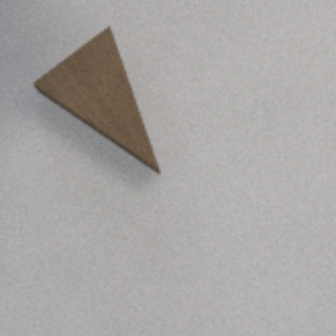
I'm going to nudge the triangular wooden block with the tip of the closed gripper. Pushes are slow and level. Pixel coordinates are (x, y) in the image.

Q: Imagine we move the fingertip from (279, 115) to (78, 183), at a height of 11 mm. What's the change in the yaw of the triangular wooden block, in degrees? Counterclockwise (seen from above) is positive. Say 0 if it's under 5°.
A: -56
